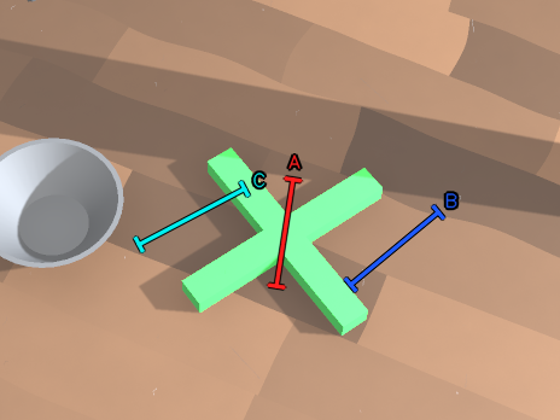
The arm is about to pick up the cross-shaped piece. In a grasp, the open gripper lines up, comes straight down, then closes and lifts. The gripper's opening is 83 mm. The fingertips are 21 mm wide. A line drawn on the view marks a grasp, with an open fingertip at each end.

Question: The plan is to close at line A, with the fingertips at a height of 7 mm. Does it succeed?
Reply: Yes
